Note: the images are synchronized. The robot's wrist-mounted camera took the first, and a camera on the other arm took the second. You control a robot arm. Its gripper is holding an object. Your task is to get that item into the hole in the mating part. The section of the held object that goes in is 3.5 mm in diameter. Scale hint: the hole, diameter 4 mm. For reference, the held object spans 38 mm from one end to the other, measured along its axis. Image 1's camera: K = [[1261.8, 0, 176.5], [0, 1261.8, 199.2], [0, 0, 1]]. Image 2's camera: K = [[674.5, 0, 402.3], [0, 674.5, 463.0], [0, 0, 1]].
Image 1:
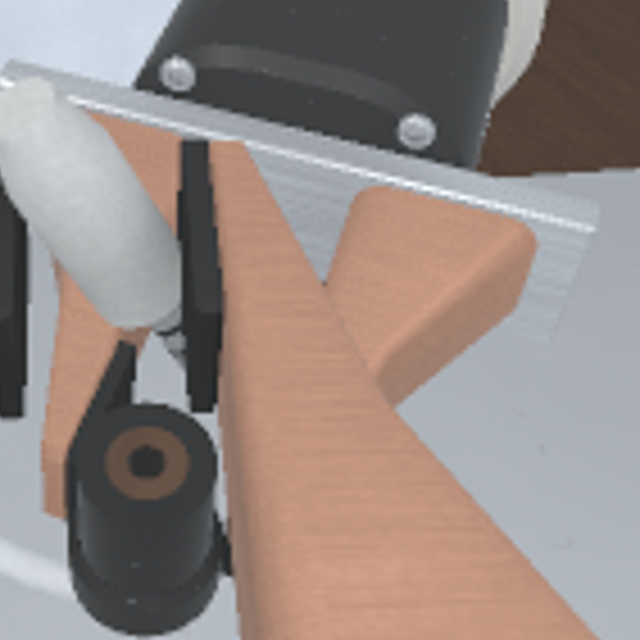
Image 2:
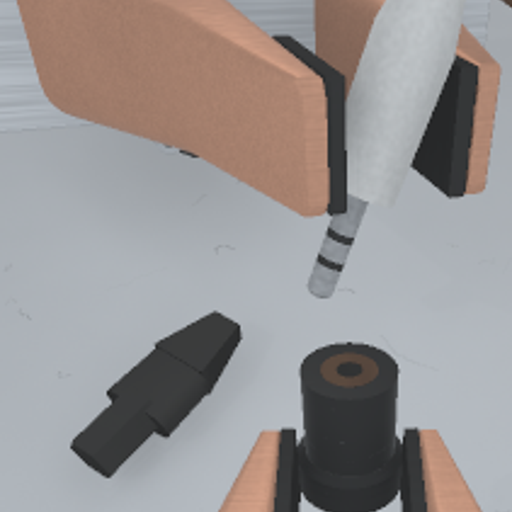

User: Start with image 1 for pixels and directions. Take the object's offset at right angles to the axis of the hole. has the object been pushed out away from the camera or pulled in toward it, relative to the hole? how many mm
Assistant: pushed out away from the camera, 2.6 mm

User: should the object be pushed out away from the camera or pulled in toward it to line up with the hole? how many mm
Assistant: pulled in toward the camera, 2.6 mm

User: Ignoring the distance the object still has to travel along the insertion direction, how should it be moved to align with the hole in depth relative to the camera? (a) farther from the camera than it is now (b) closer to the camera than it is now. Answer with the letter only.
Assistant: b

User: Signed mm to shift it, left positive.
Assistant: 4.9 mm

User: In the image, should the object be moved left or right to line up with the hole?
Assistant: Left

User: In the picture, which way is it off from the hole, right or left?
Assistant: right

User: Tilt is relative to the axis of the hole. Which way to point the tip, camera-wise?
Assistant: Toward the camera.

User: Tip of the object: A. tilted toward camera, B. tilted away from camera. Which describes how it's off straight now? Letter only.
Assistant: B

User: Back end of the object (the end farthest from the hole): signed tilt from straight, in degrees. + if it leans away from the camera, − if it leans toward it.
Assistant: -3.0°

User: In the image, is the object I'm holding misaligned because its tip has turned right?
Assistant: Yes
